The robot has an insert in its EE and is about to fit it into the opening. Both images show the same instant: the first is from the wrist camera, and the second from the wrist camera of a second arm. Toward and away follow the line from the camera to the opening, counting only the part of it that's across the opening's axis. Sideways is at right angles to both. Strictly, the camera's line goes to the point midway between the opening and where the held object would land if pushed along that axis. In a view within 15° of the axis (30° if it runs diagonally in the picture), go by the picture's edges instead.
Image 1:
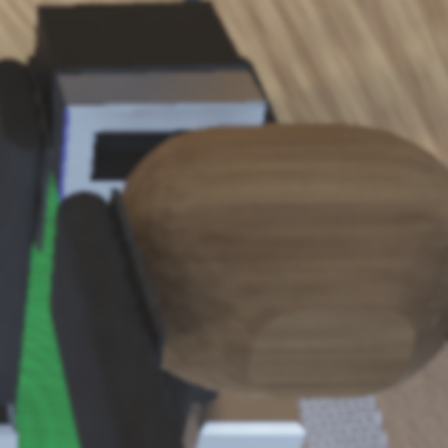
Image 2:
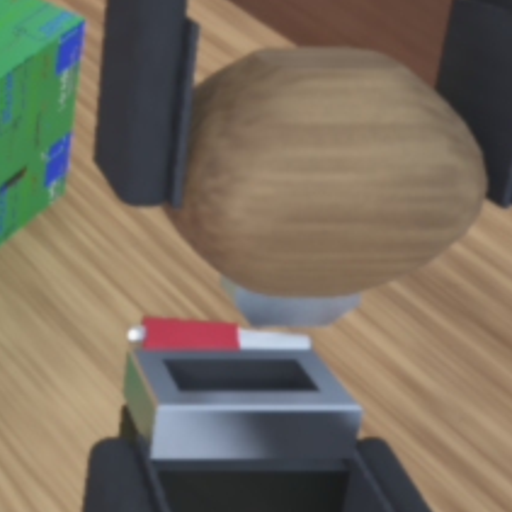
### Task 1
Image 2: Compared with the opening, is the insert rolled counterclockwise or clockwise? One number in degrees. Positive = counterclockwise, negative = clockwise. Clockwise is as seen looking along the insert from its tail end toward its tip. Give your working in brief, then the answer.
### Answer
Across its tip, its midline runs from (246, 320) to (319, 320)
Matched to the opening, that would run from (246, 320) to (319, 320)
So it's rolled about 0°
=> 0
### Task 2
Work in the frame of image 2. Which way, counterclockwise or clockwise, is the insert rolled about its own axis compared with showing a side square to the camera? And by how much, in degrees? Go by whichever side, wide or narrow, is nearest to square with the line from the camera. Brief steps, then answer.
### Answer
Across its tip, its midline runs from (246, 320) to (319, 320)
Square to the camera, that would run from (244, 313) to (322, 326)
So it's rolled about 23° counterclockwise
=> 23 deg counterclockwise
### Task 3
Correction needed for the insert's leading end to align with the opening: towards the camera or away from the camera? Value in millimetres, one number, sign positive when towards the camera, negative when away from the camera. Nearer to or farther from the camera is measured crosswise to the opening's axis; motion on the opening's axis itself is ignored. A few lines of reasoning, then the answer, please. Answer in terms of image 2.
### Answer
Image 2: tip at (282, 320), opening at (239, 375)
Image 1: tip at (231, 141), opening at (160, 155)
Let g be the gap along the axis, d the offset away from image 2's camera, and s the offset to the right in image 2
s ≈ 3.9 mm
In image 2 it looks 7.5 mm out along the axis: 0.89 g + 0.46 d - 0.01 s = 7.5
In image 1 it looks 0.9 mm out along the axis: 0.65 g - 0.55 d + 0.53 s = 0.9
Solving: g = 4.6 mm, d = 7.5 mm
=> +7.5
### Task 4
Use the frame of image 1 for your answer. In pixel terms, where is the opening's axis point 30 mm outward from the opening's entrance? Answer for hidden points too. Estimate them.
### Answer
(231, 341)
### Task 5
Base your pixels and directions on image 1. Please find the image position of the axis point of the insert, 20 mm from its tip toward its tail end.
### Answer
(287, 261)
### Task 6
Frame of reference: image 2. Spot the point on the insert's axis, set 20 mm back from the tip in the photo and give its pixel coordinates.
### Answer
(308, 164)
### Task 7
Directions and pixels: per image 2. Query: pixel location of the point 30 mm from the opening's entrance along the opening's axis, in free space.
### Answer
(275, 133)
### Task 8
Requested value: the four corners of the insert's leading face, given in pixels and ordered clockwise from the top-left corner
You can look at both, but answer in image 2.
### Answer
(241, 313), (313, 313), (325, 326), (251, 326)
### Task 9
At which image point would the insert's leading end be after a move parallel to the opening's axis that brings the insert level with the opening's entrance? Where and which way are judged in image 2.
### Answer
(277, 353)
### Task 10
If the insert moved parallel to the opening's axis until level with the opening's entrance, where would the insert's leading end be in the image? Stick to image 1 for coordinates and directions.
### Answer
(220, 117)
